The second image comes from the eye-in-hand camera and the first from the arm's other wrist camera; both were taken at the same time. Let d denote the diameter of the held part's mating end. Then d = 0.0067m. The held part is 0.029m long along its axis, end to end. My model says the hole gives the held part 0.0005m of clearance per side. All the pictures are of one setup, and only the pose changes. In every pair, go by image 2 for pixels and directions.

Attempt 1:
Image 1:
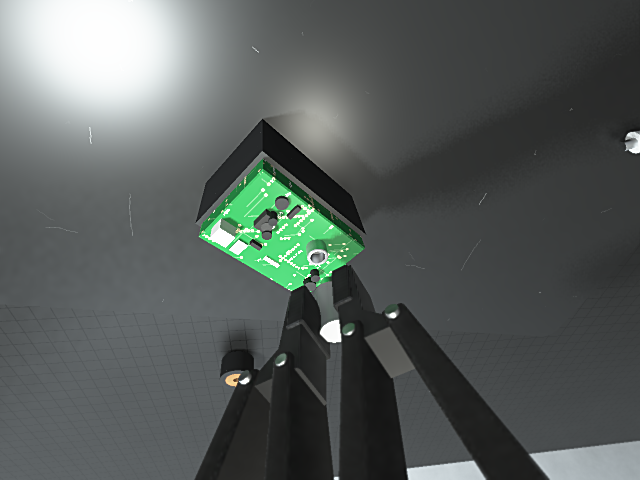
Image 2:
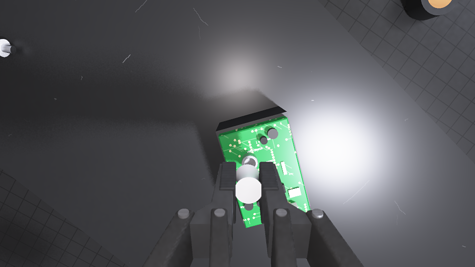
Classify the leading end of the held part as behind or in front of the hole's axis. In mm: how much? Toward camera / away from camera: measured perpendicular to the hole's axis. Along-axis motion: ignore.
0.6 mm in front
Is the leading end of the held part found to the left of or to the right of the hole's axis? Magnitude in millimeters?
2.4 mm left
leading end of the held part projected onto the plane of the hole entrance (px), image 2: (246, 163)
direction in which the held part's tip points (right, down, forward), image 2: [0.00, -0.19, 0.98]

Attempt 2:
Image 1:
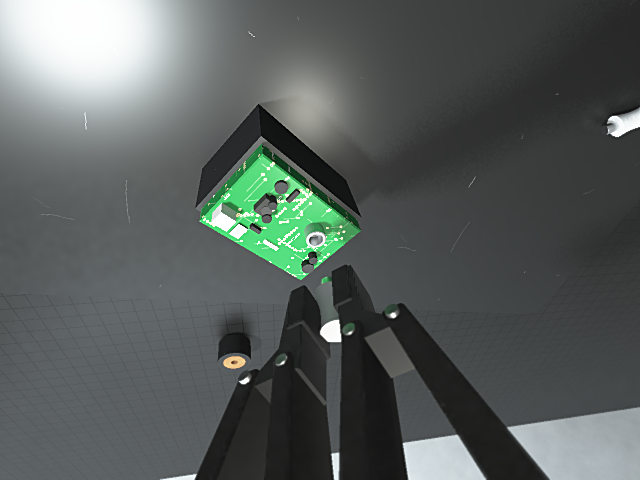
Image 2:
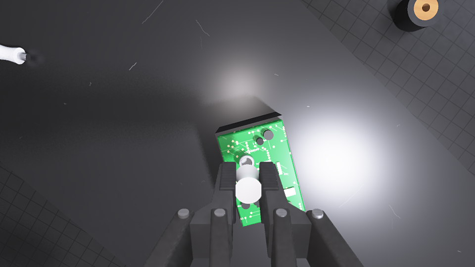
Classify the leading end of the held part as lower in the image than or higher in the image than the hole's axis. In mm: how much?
1.6 mm higher
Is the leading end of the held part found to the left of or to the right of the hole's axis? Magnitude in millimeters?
0.2 mm left
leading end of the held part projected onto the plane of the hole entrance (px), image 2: (246, 160)
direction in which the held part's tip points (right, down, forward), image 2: [0.00, -0.19, 0.98]

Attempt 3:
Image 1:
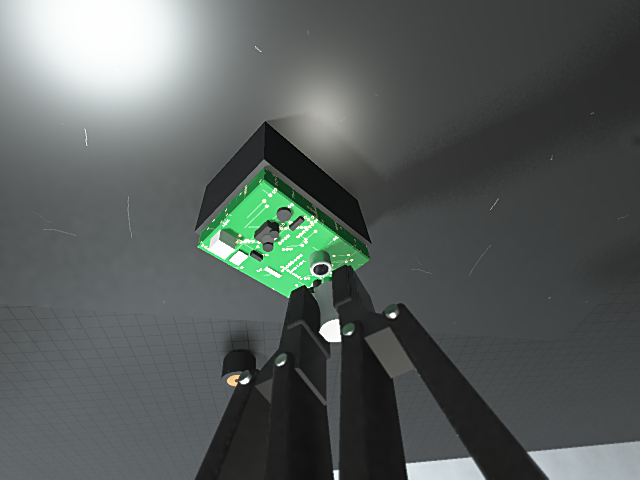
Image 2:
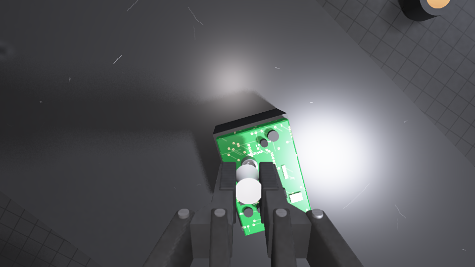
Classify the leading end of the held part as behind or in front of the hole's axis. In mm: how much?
0.7 mm in front
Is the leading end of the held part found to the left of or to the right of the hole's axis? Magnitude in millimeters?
2.5 mm left
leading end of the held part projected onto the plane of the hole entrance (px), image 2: (245, 167)
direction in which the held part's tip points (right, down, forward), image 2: [-0.01, -0.21, 0.98]

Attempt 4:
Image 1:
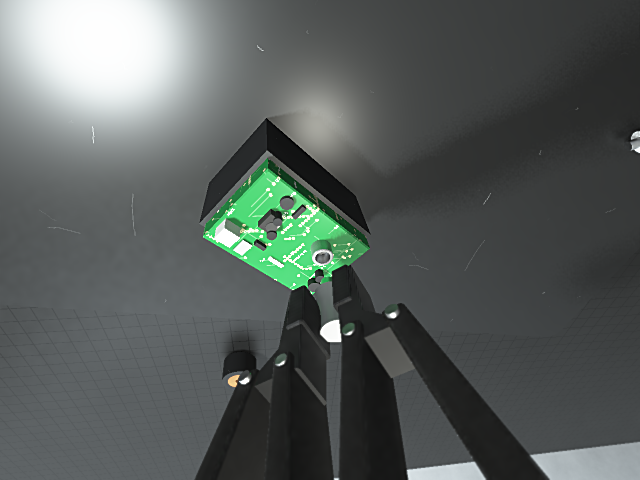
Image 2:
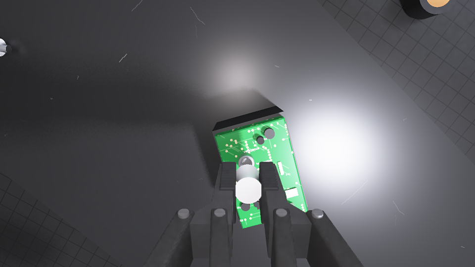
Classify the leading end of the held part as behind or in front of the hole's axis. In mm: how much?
0.0 mm
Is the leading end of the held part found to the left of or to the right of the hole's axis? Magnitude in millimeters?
0.0 mm
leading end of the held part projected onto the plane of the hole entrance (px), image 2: (246, 163)
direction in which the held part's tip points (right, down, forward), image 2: [0.00, -0.19, 0.98]
